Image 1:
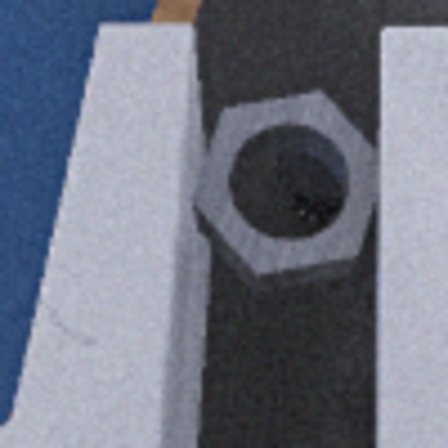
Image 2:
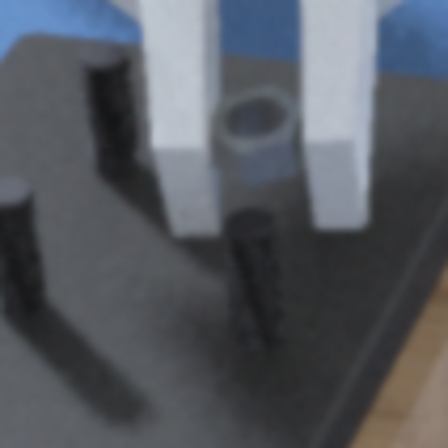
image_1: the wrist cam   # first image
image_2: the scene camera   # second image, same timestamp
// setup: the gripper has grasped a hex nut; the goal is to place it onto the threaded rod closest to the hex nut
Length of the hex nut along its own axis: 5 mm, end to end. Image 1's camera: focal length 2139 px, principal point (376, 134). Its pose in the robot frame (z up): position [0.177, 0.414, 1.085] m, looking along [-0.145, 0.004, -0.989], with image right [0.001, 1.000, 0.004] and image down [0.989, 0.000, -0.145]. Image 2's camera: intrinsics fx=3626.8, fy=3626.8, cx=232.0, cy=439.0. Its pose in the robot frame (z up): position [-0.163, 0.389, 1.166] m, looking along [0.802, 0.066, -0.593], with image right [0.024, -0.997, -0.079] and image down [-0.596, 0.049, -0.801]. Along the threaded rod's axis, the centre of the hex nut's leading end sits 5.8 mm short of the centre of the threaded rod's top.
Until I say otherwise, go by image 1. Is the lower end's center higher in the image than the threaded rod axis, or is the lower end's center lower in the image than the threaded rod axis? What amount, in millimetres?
Lower, 3.8 mm
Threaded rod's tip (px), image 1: (321, 152)
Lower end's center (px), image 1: (285, 204)
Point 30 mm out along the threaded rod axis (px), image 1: (307, 64)
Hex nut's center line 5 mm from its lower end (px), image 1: (289, 182)
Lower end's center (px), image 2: (262, 155)
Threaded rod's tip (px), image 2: (248, 221)
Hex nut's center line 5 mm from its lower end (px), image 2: (255, 118)
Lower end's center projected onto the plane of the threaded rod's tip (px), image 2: (266, 200)
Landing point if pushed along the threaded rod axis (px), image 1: (289, 215)
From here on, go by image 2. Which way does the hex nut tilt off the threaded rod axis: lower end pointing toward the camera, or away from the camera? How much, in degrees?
Away, 7.7°
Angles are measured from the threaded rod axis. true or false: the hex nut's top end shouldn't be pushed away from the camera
false
